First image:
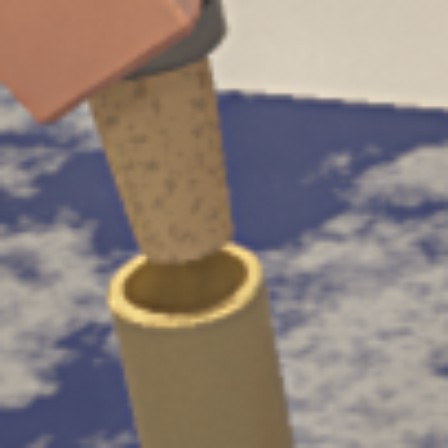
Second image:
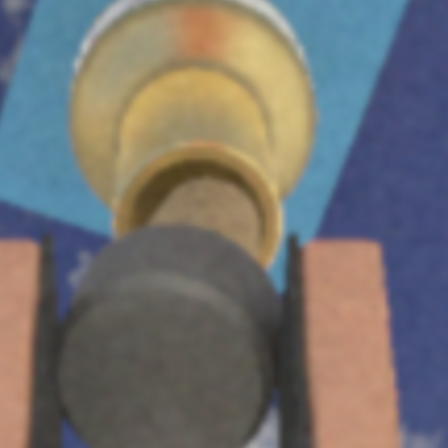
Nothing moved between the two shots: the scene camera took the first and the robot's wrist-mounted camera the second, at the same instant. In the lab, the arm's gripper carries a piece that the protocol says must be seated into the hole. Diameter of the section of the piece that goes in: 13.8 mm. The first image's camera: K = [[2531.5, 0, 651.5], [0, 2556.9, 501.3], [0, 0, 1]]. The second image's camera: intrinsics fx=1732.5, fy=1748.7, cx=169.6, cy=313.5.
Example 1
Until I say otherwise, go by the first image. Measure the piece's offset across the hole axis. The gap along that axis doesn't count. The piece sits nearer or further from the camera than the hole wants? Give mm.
Nearer, 1 mm.
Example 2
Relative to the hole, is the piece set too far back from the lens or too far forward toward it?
Too far forward toward the lens, 1 mm.
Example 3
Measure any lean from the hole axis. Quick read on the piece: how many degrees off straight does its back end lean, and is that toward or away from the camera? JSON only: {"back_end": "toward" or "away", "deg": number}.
{"back_end": "away", "deg": 9}
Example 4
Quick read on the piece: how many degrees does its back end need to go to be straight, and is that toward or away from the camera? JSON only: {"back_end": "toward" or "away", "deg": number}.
{"back_end": "toward", "deg": 9}
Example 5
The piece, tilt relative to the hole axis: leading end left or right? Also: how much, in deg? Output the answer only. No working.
Right, 2°
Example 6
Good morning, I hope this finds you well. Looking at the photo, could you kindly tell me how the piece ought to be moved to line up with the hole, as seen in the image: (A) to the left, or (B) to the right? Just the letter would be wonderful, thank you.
A
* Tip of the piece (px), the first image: (187, 243)
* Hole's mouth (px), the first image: (185, 280)
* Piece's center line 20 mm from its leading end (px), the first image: (147, 73)
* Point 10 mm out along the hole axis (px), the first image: (169, 203)
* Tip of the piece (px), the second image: (208, 227)
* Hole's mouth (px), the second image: (197, 225)
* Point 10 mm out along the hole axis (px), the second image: (198, 255)
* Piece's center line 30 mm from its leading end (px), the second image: (167, 356)
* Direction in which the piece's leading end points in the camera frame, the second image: [0.14, -0.42, 0.90]
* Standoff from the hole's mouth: 5 mm
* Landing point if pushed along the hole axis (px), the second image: (207, 211)
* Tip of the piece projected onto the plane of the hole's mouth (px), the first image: (196, 285)
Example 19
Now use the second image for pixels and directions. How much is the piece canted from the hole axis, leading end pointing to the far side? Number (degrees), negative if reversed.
-4
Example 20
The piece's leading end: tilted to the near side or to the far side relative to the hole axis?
Near side
